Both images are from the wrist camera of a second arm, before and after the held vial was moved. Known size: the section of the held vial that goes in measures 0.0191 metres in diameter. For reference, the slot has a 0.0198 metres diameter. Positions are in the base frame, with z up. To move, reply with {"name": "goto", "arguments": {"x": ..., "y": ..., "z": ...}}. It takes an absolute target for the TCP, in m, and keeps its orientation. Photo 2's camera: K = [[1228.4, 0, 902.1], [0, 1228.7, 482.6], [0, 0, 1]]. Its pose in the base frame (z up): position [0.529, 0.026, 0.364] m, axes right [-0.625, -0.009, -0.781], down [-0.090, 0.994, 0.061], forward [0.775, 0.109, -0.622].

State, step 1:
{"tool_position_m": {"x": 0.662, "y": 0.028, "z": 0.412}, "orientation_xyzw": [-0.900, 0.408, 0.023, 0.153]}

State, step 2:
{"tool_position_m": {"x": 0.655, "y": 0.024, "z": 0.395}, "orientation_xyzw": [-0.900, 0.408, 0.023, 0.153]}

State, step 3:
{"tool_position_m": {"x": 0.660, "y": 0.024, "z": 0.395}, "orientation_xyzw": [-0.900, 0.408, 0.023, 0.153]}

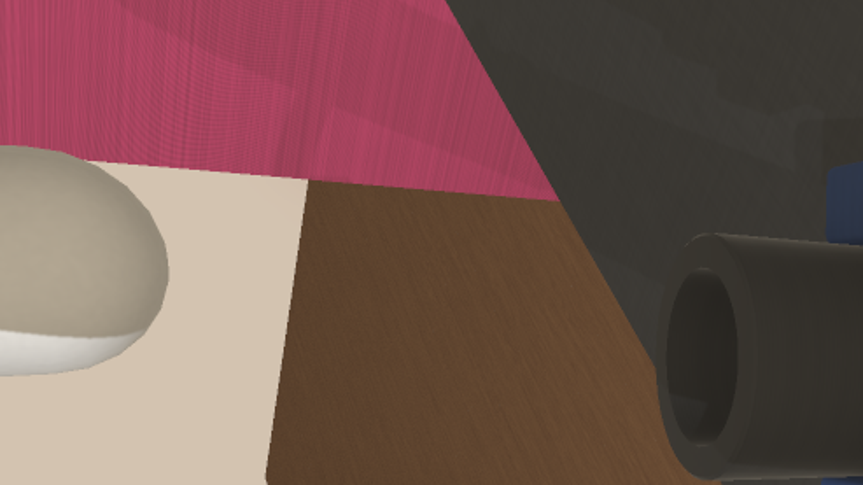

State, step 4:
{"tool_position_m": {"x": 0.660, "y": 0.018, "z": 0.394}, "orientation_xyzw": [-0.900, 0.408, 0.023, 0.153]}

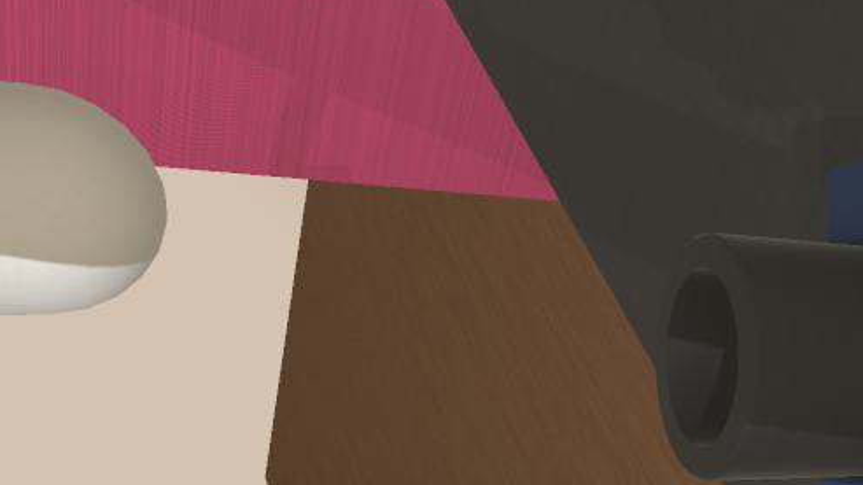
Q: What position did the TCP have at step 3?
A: {"x": 0.660, "y": 0.024, "z": 0.395}

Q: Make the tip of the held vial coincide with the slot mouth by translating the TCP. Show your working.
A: Now at {"x": 0.660, "y": 0.018, "z": 0.394}
Move by {"x": -0.008, "y": 0.014, "z": -0.050}
x: 0.660 - 0.008 = 0.652
y: 0.018 + 0.014 = 0.032
z: 0.394 - 0.050 = 0.344
=> {"name": "goto", "arguments": {"x": 0.652, "y": 0.032, "z": 0.344}}

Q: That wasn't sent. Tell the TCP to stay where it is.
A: {"name": "goto", "arguments": {"x": 0.660, "y": 0.018, "z": 0.394}}
